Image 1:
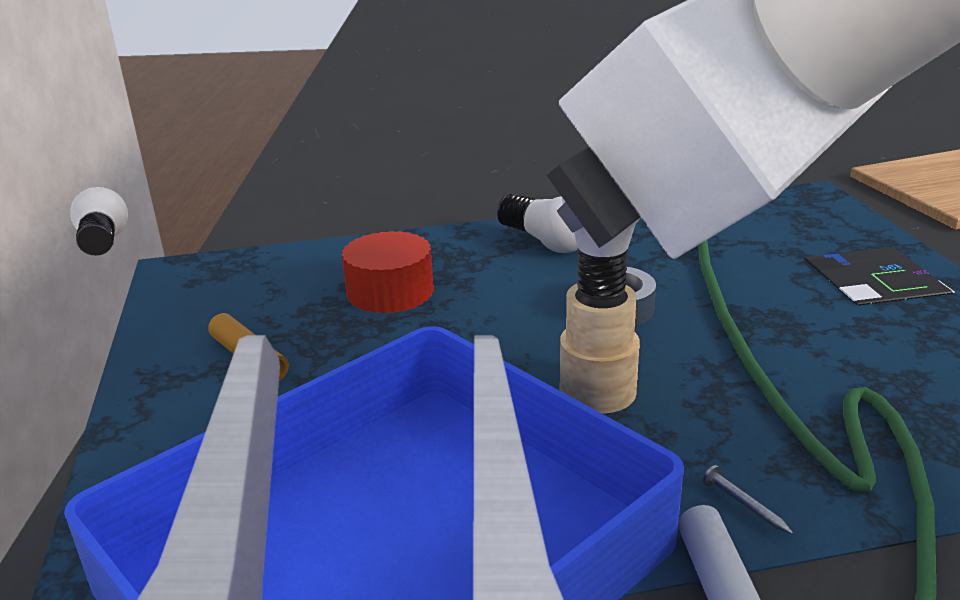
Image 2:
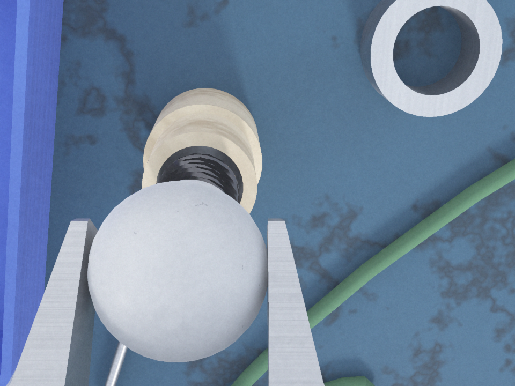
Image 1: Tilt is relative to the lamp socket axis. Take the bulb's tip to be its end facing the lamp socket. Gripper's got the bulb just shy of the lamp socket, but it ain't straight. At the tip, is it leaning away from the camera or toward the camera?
Away
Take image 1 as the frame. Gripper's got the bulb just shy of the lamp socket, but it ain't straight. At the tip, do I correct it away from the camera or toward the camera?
Toward
